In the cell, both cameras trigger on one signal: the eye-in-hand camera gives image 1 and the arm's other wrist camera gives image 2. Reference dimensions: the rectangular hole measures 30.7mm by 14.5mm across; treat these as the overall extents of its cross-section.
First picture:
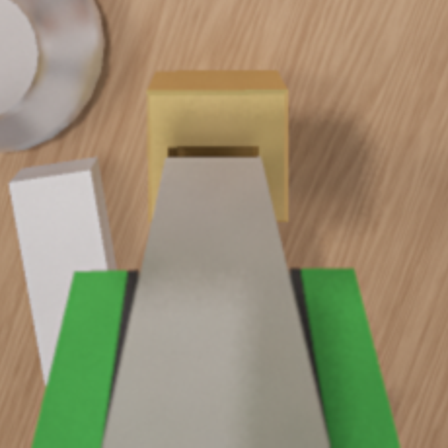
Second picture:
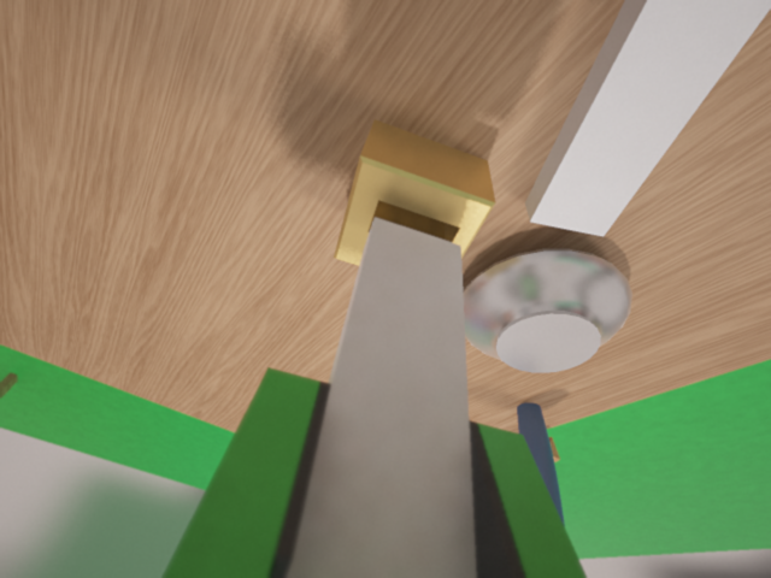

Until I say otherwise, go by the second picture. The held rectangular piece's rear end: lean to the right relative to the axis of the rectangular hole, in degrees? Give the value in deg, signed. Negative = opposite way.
0
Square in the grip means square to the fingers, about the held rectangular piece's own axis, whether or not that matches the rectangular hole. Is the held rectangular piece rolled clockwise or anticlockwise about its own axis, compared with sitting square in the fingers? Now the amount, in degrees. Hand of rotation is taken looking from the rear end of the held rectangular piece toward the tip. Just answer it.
0°
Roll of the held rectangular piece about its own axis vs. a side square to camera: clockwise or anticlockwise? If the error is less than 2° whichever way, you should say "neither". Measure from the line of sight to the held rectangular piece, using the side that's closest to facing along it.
clockwise
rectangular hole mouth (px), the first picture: [213, 167]
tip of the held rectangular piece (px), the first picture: [213, 179]
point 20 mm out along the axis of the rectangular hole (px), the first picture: [213, 192]
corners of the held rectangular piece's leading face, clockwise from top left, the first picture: [165, 158], [260, 157], [261, 200], [166, 201]
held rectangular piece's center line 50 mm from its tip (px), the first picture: [214, 265]
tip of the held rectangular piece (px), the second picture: [411, 247]
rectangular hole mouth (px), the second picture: [413, 230]
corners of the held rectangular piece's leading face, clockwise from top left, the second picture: [374, 217], [460, 245], [443, 274], [363, 248]
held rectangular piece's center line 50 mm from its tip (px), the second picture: [396, 372]
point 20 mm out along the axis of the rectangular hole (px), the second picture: [409, 265]
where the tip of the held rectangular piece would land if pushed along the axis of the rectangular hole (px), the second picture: [413, 230]
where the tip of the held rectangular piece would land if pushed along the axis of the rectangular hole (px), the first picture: [213, 167]
